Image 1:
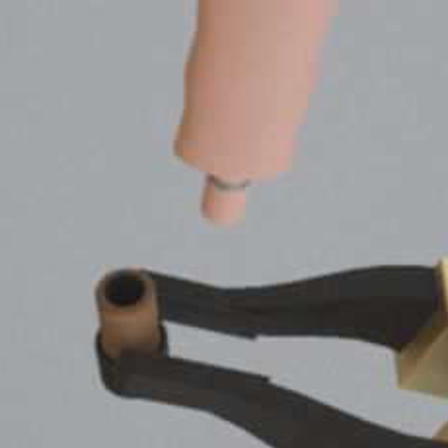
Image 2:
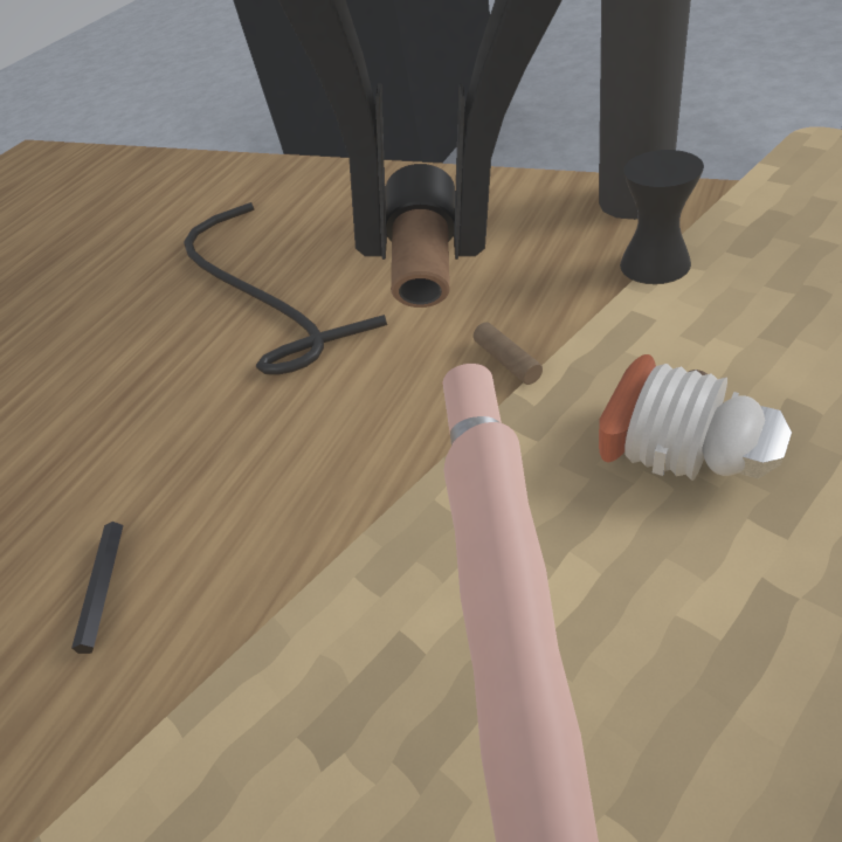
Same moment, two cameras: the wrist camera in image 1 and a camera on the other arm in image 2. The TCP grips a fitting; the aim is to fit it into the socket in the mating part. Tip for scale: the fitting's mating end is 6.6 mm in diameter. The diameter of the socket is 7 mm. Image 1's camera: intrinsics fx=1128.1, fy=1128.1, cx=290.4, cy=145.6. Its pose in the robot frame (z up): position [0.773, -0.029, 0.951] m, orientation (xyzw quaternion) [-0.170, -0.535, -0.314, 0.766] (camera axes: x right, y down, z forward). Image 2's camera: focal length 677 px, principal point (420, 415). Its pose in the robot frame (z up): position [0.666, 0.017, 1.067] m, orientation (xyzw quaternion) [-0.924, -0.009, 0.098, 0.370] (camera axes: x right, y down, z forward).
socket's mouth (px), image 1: (124, 289)
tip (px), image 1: (221, 208)
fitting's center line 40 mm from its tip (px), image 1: (262, 18)
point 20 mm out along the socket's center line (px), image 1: (114, 212)
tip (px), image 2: (467, 378)
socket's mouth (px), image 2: (420, 291)
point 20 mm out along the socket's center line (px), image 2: (420, 392)
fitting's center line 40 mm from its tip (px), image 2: (520, 692)
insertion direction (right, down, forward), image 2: [0.00, -0.89, 0.45]
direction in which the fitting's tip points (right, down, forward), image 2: [-0.09, -0.81, 0.58]
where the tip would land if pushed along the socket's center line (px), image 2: (461, 221)
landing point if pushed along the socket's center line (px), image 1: (225, 317)

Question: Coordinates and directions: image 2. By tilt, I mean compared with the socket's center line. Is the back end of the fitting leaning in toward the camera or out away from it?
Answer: toward

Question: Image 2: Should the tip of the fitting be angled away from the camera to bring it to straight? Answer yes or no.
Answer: no

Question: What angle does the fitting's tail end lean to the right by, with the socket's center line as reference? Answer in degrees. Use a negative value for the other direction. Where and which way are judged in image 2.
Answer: 6

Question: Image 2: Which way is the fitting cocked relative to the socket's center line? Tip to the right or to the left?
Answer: left

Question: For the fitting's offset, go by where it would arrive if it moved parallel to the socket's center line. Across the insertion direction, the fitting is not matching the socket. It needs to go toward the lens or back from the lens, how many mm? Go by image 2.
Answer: Back from the lens, 17 mm.

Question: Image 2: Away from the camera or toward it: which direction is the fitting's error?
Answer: Toward the camera.

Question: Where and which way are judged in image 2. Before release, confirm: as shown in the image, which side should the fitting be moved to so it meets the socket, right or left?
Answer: Left

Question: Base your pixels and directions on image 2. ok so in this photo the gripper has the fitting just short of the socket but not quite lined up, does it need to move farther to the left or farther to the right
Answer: farther to the left

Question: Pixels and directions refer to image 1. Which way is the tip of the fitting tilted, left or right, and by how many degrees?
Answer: Left, 8 degrees
